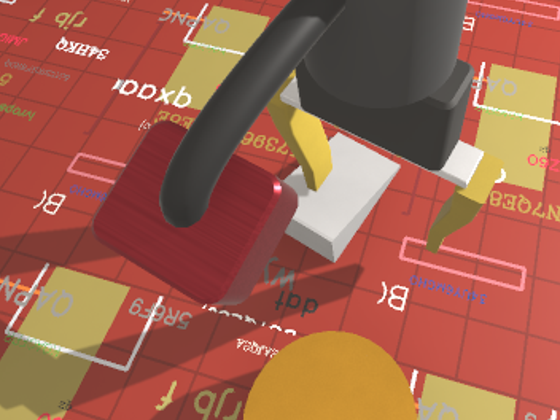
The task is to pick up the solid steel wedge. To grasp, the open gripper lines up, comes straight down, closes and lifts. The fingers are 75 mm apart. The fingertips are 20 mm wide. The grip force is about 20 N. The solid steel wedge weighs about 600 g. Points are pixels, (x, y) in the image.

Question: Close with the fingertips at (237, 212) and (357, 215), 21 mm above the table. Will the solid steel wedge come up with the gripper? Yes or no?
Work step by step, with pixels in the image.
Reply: Way in: a finger hits the solid steel wedge at (358, 211).
Answer: No
